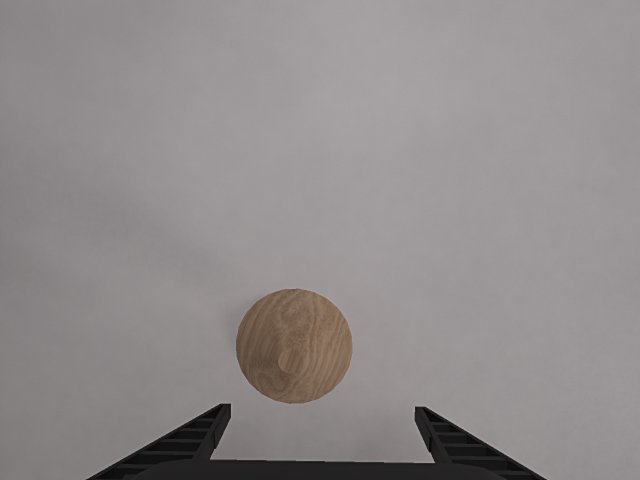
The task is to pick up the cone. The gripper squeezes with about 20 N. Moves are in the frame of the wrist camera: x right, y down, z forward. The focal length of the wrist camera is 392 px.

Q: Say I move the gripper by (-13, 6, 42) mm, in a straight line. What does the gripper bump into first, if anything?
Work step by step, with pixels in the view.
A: Path of the gripper's tip: (322, 412) to (294, 385)
Height above the table: 54 mm to 13 mm
Nothing is in the way.
Answer: Nothing
